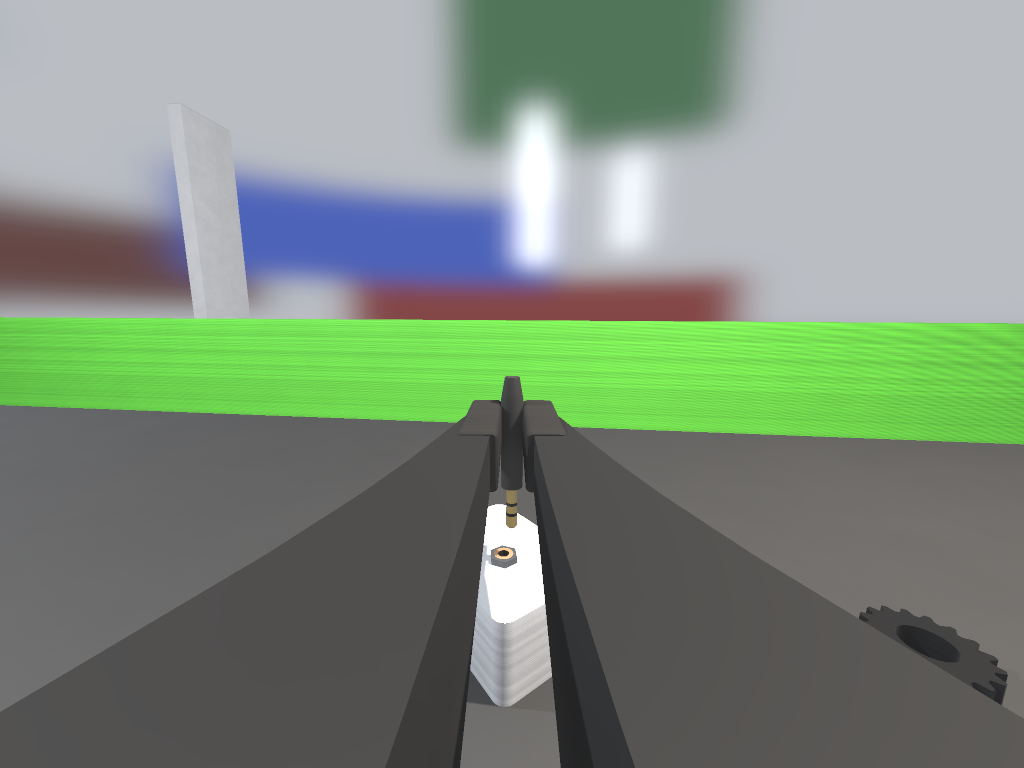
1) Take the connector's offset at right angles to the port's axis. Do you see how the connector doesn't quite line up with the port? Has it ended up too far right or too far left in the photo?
It's ended up too far right.
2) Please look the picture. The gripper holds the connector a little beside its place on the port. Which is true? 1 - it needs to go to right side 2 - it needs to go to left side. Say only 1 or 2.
2
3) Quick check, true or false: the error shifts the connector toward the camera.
True
